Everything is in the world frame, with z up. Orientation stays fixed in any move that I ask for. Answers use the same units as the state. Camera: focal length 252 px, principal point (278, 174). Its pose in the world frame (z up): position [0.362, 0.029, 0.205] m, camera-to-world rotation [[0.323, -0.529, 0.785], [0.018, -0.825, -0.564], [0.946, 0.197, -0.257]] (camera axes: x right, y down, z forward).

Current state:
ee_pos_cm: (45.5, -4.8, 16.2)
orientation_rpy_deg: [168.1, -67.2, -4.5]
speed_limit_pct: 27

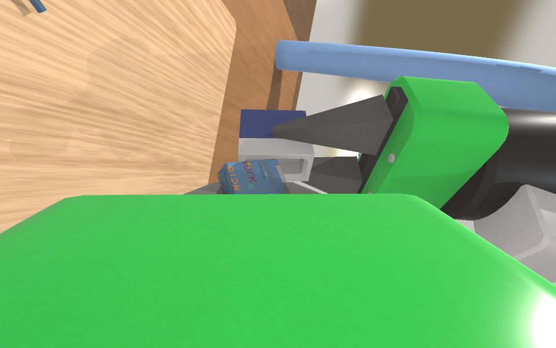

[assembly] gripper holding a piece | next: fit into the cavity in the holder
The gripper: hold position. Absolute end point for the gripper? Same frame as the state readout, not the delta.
(45.5, -4.8, 16.2)
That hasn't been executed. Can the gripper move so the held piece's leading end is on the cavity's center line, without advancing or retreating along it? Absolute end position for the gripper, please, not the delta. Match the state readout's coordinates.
(46.4, -6.2, 17.4)
